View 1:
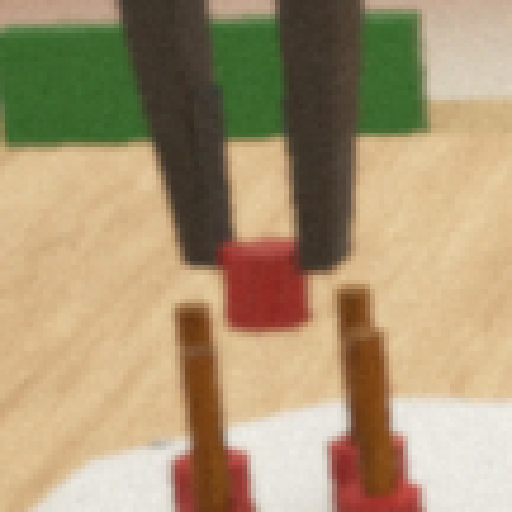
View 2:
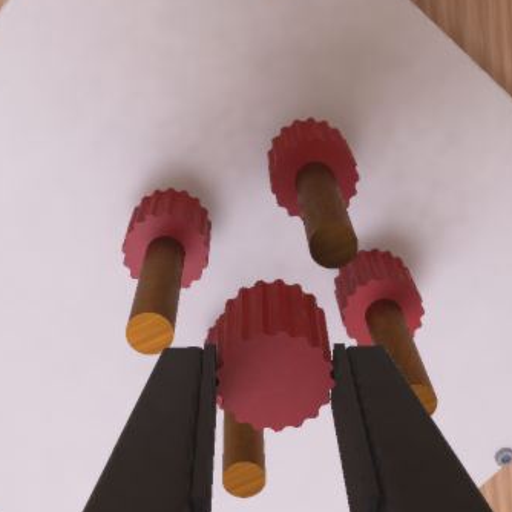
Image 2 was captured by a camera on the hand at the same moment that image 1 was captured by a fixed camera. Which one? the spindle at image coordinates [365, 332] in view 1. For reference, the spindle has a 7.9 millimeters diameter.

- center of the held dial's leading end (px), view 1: x=268, y=323
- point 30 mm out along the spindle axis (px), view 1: x=352, y=188
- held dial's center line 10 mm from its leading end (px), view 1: x=265, y=275
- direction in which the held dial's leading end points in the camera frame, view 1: [0.02, 0.96, 0.27]
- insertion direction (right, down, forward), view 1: [0.05, 0.95, 0.32]
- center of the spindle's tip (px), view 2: x=149, y=334
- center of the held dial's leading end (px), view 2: x=272, y=326
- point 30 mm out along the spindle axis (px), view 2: x=128, y=442
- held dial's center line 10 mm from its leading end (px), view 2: x=273, y=360
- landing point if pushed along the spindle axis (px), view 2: x=272, y=321
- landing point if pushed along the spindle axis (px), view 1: x=269, y=332

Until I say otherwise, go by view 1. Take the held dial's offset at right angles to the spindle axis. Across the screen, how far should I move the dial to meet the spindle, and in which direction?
19.2 mm to the right

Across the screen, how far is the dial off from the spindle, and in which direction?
19.2 mm to the left

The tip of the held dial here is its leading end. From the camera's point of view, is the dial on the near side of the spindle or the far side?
The far side.

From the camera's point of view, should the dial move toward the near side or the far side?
Toward the near side.
